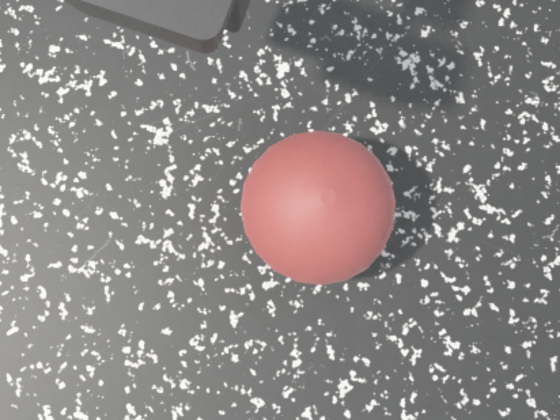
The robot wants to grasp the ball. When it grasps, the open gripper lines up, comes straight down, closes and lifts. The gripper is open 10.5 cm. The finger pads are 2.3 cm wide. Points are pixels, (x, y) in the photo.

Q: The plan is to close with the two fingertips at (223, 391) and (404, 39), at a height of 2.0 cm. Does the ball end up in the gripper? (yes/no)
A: yes
